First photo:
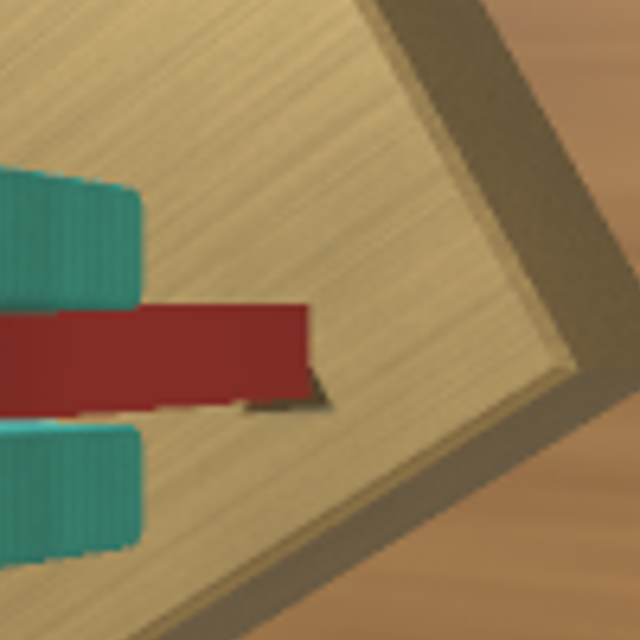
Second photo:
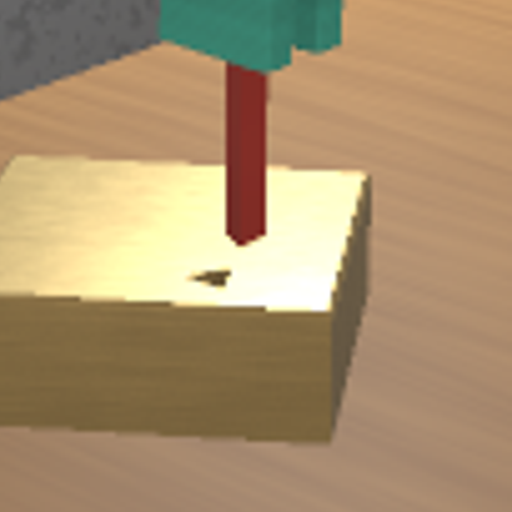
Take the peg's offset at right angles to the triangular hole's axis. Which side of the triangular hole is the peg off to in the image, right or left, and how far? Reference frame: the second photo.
Right, 6 mm
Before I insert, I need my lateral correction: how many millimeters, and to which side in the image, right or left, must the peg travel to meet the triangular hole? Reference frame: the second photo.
6 mm, left
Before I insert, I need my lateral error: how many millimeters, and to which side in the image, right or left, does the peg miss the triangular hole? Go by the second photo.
6 mm, right
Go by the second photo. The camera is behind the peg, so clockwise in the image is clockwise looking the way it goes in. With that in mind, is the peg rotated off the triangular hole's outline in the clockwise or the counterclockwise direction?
It's rotated off in the clockwise direction.
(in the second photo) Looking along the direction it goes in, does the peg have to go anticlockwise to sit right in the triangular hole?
Yes
